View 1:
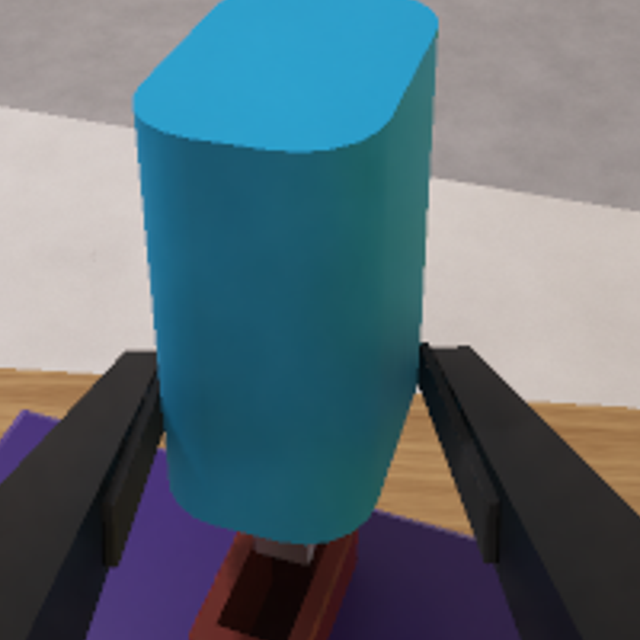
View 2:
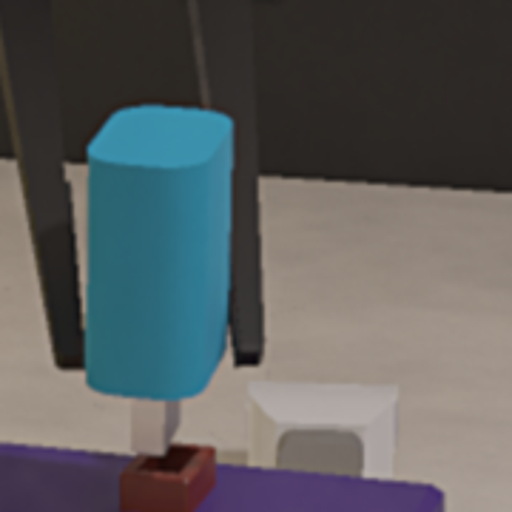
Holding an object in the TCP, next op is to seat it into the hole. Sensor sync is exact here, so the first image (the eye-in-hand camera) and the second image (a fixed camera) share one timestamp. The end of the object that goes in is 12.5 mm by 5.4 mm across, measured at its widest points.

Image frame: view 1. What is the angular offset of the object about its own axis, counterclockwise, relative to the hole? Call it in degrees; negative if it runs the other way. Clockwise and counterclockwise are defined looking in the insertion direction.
+2
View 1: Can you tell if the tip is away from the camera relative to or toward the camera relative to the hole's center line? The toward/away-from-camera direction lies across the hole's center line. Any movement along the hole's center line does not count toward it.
Away
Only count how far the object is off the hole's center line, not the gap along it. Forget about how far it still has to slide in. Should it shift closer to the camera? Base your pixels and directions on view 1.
Yes
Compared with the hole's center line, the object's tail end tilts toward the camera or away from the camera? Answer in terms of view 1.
Away
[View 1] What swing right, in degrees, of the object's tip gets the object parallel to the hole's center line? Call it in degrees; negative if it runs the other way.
+1
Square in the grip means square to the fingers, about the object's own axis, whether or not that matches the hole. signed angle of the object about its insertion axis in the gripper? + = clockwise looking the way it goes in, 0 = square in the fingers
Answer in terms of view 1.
+18°
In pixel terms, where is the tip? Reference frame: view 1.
(301, 514)
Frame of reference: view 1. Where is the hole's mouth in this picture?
(276, 574)
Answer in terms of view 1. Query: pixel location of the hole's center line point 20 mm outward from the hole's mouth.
(269, 440)
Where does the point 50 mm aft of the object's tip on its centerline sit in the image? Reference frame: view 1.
(294, 57)
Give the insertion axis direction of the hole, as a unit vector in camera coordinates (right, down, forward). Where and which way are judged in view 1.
[0.03, 0.80, 0.60]
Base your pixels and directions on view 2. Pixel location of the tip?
(155, 439)
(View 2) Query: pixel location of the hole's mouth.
(168, 459)
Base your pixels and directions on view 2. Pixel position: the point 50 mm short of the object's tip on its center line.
(160, 137)
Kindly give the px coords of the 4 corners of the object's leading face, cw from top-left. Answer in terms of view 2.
(147, 423), (179, 427), (163, 455), (131, 452)
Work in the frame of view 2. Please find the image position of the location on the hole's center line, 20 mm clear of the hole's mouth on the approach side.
(171, 336)
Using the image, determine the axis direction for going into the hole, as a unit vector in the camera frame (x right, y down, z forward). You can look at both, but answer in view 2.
[-0.02, 0.99, 0.13]
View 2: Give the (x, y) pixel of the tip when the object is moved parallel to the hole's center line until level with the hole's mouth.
(155, 466)
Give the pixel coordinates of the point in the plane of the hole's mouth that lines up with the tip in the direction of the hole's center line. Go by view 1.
(301, 541)
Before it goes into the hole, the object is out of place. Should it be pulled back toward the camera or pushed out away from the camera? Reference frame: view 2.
Pushed out
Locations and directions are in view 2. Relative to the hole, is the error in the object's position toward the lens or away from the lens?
Toward the lens
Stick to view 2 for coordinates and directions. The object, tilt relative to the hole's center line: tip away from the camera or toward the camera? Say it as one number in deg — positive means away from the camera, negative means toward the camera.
+6
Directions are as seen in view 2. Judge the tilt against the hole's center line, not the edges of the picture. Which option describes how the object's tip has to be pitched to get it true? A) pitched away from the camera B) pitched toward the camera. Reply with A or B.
B
